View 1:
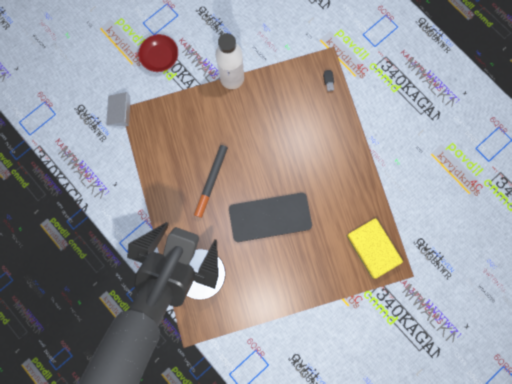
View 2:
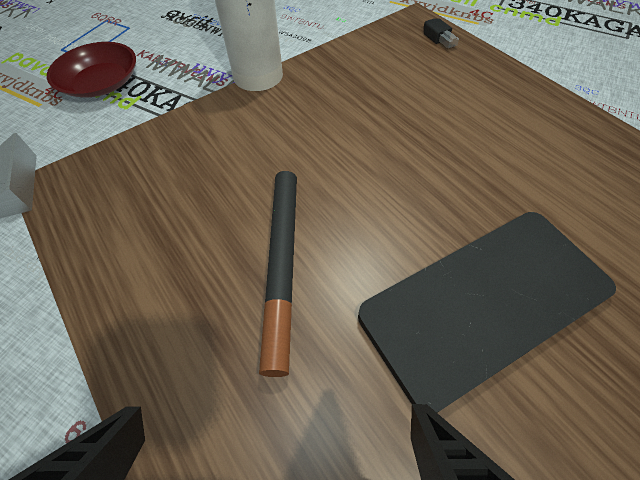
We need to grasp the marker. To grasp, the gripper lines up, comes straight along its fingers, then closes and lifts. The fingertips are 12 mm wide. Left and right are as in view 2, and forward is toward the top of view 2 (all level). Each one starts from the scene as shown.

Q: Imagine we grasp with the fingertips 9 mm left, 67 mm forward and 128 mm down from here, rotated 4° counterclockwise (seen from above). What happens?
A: A finger hits the table on the way in.

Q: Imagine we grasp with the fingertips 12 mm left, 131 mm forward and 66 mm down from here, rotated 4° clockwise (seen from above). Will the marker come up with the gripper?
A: No.

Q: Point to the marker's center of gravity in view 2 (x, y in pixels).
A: (280, 261)

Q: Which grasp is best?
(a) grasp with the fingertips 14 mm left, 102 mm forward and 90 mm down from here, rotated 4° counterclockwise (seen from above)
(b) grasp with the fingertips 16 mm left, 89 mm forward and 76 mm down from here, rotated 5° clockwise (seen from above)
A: (a)

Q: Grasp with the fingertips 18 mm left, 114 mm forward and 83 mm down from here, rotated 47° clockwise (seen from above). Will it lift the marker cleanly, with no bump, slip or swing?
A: No.

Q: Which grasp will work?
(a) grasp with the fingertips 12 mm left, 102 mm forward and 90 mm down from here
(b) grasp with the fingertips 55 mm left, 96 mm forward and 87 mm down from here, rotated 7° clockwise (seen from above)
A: (a)

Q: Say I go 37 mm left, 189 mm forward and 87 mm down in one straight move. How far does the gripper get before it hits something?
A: All the way
